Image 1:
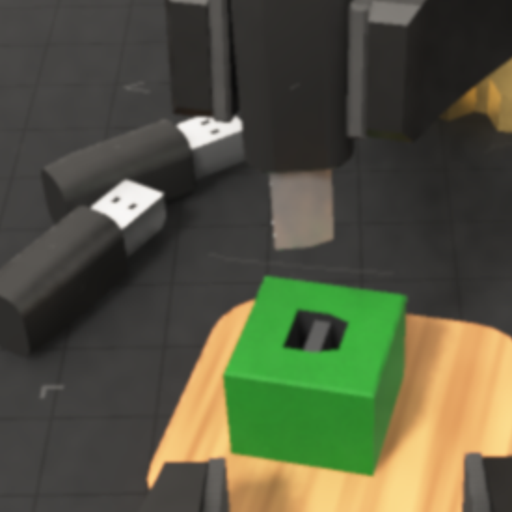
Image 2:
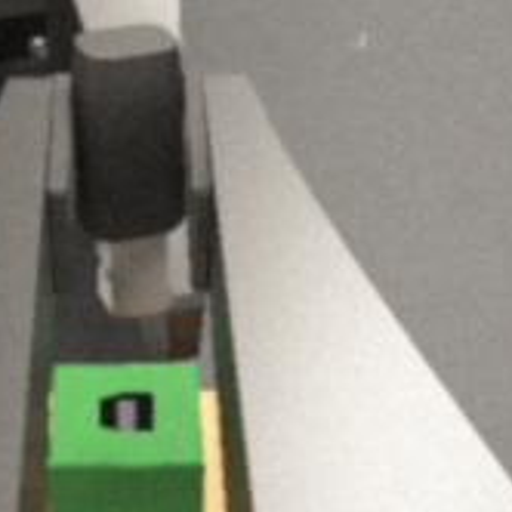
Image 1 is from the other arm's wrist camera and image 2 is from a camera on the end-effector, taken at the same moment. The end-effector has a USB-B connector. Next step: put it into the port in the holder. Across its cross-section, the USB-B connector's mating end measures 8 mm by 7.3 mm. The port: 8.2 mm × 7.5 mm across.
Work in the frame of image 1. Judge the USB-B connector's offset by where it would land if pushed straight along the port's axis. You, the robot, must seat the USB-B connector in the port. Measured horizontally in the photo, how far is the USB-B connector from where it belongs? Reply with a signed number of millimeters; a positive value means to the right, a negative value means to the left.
-1.4 mm
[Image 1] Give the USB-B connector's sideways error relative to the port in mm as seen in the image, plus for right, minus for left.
-1.4 mm
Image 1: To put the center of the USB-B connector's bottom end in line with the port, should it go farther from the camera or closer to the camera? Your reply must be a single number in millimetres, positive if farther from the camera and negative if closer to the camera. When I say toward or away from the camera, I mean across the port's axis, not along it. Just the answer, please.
0.8
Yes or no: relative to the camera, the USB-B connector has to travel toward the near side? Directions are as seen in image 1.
No
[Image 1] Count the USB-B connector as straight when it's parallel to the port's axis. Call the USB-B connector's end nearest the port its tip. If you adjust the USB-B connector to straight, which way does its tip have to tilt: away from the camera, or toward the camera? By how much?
Toward the camera, 3 degrees
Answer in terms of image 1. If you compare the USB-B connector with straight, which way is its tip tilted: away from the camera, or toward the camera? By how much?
Away from the camera, 3 degrees
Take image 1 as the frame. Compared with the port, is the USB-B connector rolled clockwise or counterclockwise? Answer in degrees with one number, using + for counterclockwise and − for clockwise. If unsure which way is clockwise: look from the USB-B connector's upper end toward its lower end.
18
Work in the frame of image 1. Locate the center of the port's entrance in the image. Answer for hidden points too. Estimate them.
(316, 332)
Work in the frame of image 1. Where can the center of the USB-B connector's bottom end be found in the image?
(302, 228)
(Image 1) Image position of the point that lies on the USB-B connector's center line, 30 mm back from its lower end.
(291, 8)
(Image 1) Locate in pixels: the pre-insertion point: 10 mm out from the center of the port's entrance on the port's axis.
(315, 272)
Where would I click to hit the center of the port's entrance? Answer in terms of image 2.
(126, 411)
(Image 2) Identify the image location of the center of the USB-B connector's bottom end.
(132, 300)
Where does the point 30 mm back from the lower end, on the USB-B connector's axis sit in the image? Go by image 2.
(127, 91)
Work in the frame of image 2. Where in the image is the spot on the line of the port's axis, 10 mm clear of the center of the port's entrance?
(125, 353)
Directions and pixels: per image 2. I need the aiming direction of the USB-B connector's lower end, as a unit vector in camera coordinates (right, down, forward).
[0.03, 0.90, 0.43]
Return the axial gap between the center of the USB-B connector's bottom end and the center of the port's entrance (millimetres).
17.7 mm
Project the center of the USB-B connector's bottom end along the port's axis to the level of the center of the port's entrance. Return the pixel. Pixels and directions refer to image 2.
(134, 406)
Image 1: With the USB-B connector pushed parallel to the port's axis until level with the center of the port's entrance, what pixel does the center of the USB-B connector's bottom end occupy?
(307, 336)
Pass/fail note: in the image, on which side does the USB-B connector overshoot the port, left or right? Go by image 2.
Right
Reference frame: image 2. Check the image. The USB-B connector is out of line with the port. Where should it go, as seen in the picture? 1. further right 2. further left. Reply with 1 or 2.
2
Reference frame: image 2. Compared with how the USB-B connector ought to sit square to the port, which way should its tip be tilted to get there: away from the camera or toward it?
Away from the camera
